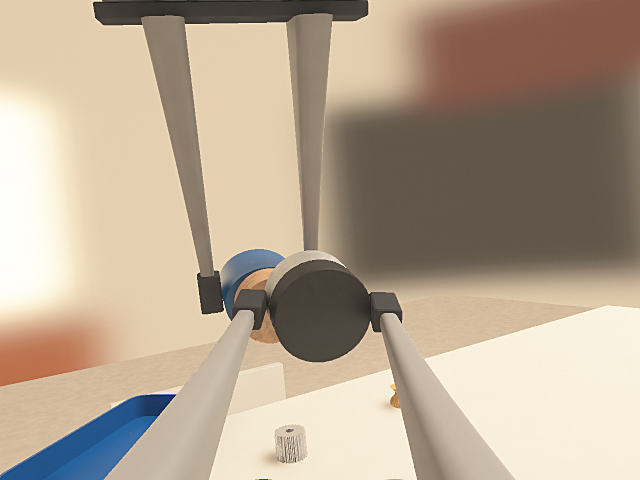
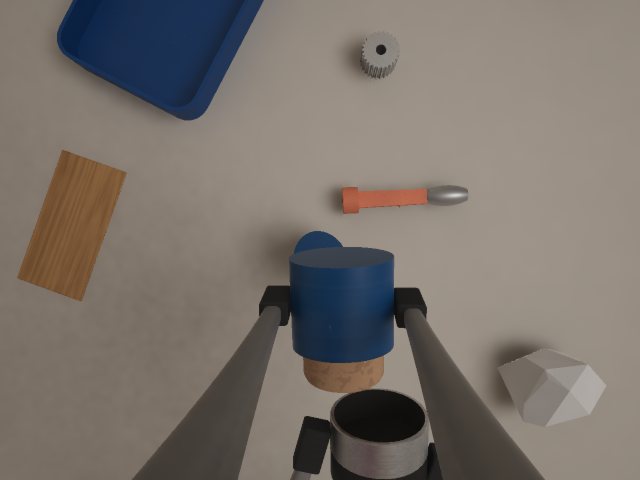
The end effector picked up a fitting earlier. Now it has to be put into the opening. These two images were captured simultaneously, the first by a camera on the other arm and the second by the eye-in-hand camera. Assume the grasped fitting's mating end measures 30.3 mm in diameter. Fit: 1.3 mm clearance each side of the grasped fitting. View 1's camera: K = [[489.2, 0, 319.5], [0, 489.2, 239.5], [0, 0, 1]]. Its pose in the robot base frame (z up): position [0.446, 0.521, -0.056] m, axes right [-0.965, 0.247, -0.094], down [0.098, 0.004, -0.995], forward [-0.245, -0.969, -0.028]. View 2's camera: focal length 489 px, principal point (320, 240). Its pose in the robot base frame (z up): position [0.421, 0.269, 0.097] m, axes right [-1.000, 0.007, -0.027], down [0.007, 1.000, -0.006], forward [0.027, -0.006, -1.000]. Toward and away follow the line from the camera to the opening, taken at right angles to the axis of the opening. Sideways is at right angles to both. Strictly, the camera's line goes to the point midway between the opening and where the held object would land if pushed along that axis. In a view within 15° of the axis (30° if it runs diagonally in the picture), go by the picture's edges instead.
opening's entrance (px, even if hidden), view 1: (308, 293)
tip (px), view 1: (273, 311)
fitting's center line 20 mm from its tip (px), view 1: (265, 295)
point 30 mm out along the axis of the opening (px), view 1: (292, 270)
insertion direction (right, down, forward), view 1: [0.26, 0.24, -0.93]
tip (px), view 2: (343, 373)
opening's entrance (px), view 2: (379, 413)
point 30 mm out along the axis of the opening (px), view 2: (380, 337)
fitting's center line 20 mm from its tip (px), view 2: (342, 323)
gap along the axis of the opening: 0.010 m
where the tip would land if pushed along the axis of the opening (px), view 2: (343, 398)
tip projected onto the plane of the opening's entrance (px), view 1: (278, 321)
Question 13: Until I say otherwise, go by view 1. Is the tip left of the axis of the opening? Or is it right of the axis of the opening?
left
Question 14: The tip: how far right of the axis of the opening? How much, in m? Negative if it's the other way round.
-0.016
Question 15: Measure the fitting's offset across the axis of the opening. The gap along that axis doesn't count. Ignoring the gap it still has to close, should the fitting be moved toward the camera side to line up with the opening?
Yes
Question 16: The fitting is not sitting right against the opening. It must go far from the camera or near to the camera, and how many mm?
Near to the camera, by 4 mm.
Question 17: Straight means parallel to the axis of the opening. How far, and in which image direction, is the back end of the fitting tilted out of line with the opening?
2° to the left
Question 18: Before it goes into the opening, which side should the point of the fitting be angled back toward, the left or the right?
It should be angled back toward the left.
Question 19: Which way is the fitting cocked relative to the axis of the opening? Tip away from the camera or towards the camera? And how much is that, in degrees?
1° towards
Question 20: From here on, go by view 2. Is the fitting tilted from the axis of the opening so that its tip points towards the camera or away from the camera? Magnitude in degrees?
1° towards
